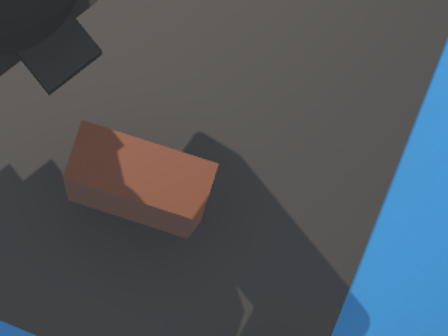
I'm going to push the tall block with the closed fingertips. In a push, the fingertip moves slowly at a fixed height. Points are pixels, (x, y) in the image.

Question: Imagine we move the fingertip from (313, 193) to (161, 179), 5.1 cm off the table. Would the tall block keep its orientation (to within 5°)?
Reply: Yes
